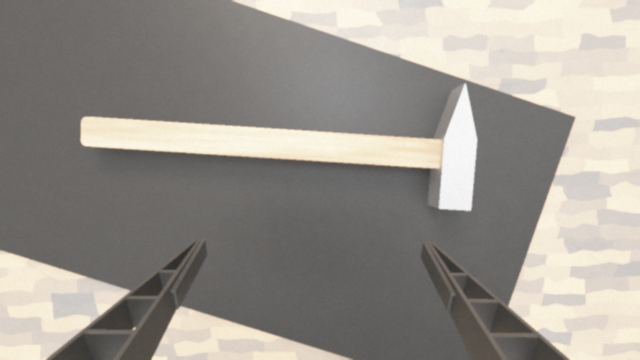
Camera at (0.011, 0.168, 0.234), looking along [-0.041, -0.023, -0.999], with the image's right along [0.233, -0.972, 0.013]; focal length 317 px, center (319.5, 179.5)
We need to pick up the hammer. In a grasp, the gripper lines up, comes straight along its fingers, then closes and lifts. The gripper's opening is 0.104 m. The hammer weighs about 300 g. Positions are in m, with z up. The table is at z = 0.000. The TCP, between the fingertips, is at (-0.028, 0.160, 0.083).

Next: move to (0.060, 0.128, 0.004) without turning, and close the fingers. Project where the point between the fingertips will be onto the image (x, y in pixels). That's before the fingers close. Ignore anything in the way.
(385, 113)

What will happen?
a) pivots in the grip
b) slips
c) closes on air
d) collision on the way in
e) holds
d

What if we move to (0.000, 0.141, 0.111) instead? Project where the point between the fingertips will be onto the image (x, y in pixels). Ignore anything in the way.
(377, 210)

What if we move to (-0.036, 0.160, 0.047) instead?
(311, 245)

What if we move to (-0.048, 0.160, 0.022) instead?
(307, 253)

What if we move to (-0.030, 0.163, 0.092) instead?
(307, 256)

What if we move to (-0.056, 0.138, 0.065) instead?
(341, 298)

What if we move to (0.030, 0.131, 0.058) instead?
(389, 149)

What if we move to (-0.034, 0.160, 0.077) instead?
(312, 255)
